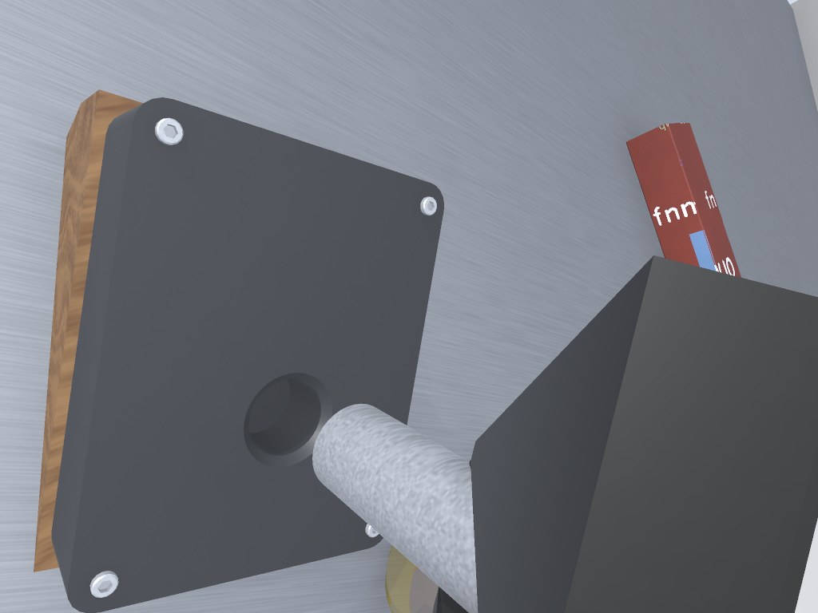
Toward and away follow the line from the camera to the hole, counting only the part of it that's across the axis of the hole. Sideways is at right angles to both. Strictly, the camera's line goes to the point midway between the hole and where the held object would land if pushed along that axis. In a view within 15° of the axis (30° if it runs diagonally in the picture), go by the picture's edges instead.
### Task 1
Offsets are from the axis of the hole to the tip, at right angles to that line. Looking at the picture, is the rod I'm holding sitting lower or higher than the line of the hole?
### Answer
higher

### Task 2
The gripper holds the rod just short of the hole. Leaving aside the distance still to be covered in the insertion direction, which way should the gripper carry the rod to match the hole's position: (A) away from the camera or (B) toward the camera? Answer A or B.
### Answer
B

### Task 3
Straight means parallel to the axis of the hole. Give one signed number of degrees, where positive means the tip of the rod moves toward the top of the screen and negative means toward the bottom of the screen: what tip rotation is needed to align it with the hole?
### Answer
-2

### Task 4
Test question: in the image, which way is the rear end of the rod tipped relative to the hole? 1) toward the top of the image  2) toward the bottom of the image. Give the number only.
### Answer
2

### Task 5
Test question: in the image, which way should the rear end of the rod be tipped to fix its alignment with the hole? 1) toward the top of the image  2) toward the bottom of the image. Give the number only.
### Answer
1
